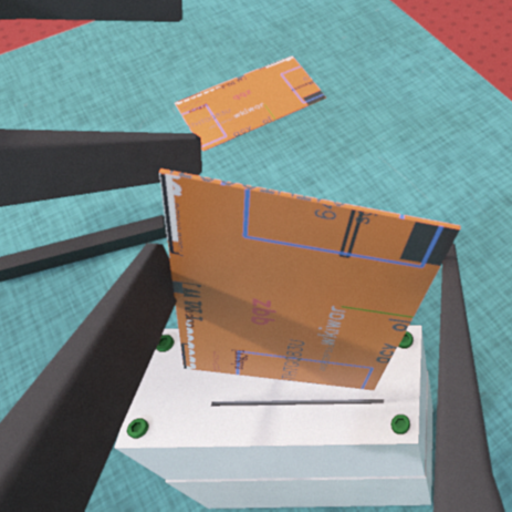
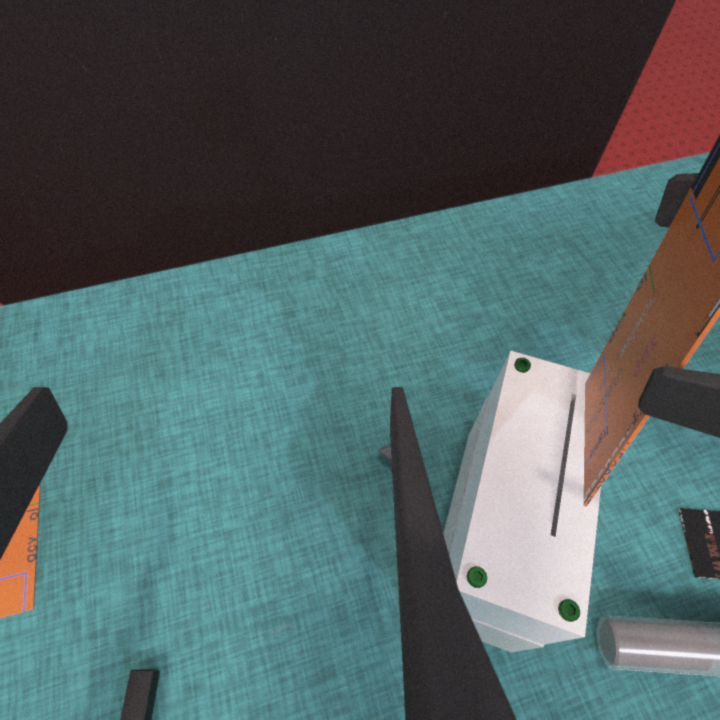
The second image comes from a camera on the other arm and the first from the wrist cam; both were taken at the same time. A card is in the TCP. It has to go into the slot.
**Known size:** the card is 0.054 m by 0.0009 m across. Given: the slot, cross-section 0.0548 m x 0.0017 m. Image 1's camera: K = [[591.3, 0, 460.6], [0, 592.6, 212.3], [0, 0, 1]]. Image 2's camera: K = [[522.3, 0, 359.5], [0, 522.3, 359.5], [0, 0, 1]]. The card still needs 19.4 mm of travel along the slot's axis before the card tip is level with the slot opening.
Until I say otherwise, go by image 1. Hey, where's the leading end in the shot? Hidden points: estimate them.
(282, 379)

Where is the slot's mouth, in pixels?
(297, 402)

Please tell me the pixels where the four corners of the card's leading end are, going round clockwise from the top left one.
(189, 366), (369, 387), (369, 390), (188, 369)

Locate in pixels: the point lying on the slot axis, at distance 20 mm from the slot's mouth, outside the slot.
(282, 378)

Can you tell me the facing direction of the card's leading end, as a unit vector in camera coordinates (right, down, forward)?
[-0.30, 0.59, 0.75]

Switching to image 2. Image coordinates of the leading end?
(585, 437)

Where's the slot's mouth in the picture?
(564, 459)

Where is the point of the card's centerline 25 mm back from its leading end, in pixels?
(619, 381)

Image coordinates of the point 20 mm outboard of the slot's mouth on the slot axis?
(586, 437)

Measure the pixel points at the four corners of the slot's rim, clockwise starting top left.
(571, 394), (576, 396), (555, 535), (550, 533)

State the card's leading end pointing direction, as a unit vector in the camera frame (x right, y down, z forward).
[-0.10, 0.75, 0.66]

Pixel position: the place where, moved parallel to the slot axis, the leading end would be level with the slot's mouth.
(564, 460)

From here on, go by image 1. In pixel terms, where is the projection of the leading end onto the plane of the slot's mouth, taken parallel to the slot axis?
(297, 402)

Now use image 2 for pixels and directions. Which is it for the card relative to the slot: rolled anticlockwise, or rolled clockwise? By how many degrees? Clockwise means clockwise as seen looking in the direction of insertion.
1° clockwise

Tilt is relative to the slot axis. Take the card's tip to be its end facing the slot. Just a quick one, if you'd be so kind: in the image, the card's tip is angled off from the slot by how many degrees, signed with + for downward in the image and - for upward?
+17°

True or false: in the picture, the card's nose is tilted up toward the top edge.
False

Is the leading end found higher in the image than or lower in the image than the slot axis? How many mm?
0.1 mm lower

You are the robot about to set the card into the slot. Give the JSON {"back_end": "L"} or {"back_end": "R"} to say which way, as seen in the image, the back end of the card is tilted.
{"back_end": "R"}

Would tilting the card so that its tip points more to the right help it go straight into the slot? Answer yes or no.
yes
